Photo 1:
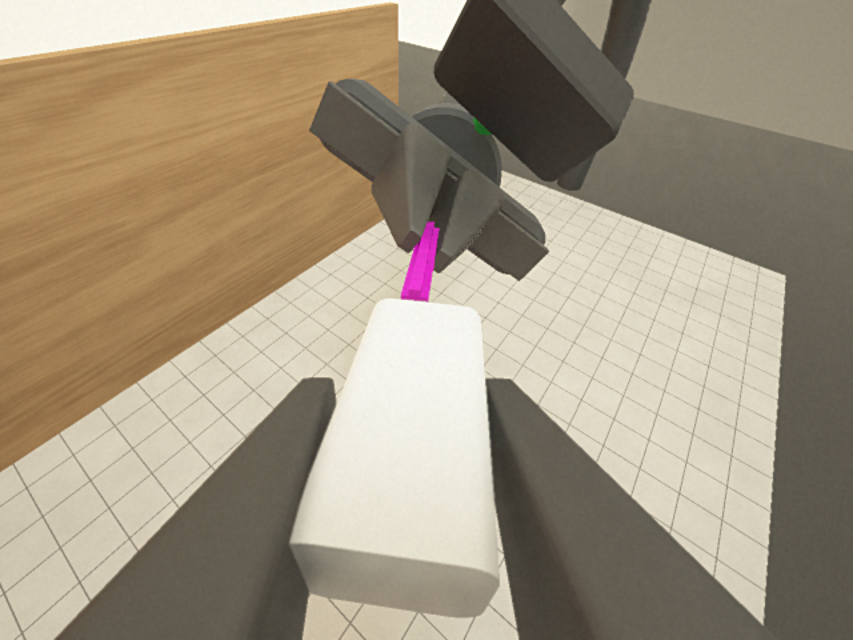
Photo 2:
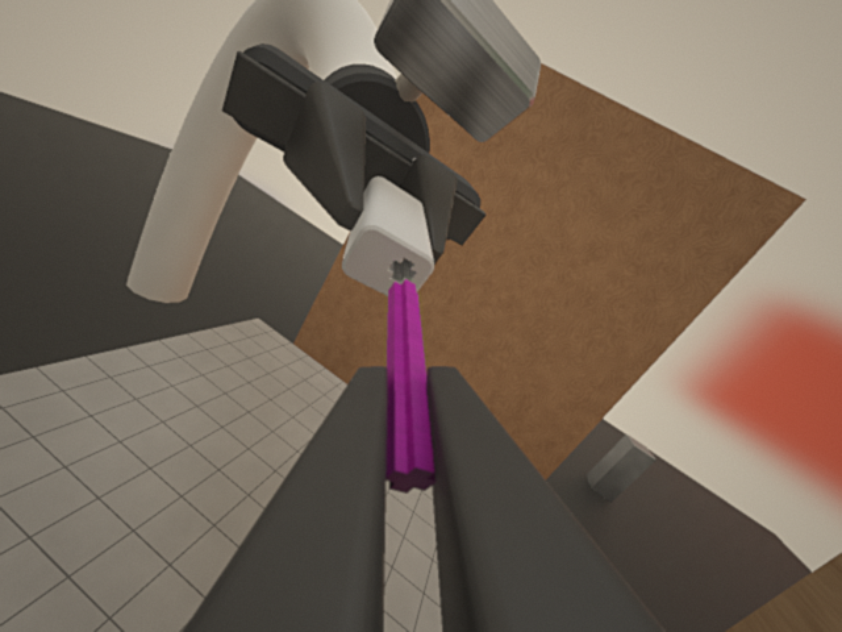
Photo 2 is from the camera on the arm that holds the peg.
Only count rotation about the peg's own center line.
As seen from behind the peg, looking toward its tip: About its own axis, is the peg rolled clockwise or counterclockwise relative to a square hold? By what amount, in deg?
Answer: 30.7 degrees clockwise
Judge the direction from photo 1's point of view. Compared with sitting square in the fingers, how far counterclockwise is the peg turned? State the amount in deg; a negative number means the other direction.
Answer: 30.7
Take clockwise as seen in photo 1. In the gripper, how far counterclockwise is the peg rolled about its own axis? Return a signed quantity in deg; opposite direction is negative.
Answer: 30.7
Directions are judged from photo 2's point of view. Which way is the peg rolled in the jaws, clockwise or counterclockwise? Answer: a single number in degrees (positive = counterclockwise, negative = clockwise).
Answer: -30.7
